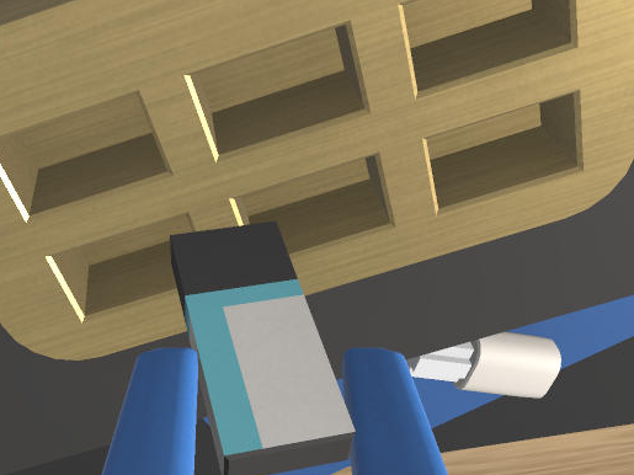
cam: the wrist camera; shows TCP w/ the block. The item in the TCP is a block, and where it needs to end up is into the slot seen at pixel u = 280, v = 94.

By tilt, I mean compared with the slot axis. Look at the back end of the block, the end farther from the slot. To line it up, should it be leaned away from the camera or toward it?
Toward it
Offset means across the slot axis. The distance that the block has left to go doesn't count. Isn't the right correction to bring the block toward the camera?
Yes
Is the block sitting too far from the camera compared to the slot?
Yes
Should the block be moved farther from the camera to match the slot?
No
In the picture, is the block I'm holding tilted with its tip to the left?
Yes
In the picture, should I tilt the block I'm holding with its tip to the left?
No
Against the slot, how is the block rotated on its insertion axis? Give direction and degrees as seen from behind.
Clockwise 17°
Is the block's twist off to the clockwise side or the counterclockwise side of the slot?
clockwise
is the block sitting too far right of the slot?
no
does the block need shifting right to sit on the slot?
yes
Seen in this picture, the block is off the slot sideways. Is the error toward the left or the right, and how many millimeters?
Toward the left, 12.0 mm
